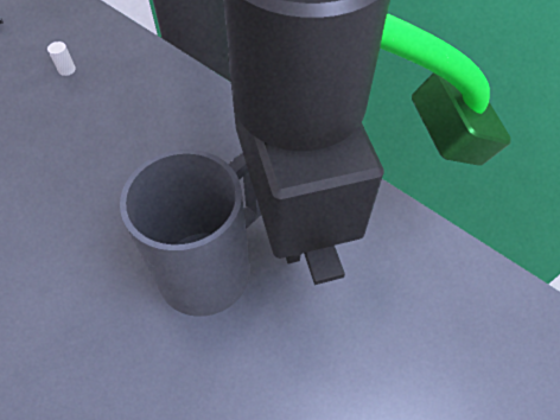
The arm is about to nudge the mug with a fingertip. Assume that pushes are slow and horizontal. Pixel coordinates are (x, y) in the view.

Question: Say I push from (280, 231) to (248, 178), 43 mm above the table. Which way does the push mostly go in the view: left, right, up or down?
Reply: up

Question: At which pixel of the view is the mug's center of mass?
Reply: (202, 237)

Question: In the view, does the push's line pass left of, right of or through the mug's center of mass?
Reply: Right of it

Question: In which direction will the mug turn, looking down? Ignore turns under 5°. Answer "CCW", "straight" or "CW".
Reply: CCW
